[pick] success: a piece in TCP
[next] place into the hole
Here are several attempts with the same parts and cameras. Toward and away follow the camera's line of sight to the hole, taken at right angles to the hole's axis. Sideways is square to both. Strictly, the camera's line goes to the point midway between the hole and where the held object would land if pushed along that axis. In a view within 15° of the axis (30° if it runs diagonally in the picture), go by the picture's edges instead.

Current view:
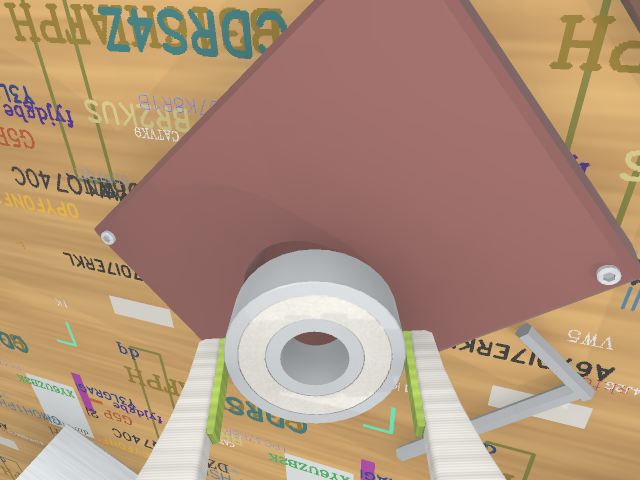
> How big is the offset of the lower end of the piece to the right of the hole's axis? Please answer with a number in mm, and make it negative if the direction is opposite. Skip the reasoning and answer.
3.0
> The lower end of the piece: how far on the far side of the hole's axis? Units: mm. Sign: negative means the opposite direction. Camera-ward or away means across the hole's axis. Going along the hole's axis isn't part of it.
-5.4
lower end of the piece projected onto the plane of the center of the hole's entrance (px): x=327, y=298
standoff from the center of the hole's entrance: 10.0 mm

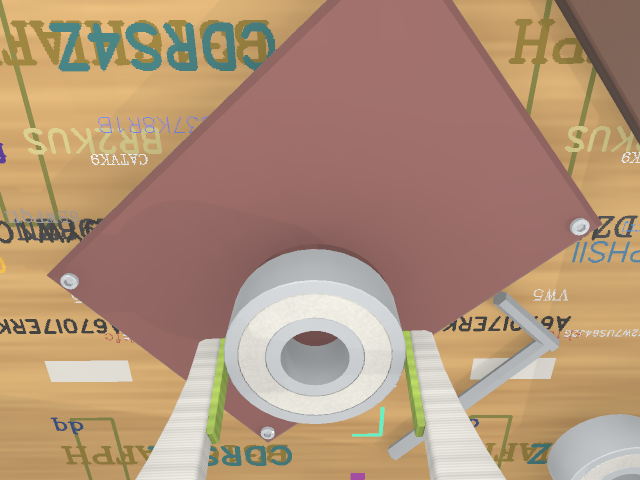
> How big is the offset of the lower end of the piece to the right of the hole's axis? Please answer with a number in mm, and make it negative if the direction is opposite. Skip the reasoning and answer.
-0.3
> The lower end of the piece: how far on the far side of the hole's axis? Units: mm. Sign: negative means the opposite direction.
-3.8
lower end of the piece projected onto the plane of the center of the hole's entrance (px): x=315, y=300
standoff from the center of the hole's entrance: 10.2 mm

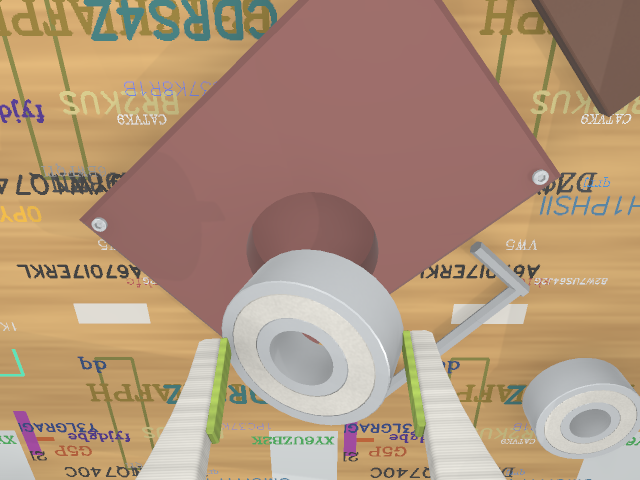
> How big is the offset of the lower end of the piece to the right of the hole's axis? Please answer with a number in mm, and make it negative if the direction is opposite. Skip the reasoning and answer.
3.4
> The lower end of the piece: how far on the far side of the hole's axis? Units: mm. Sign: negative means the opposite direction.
0.7
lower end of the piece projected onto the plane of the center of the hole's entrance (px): x=322, y=255
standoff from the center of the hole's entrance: 36.5 mm
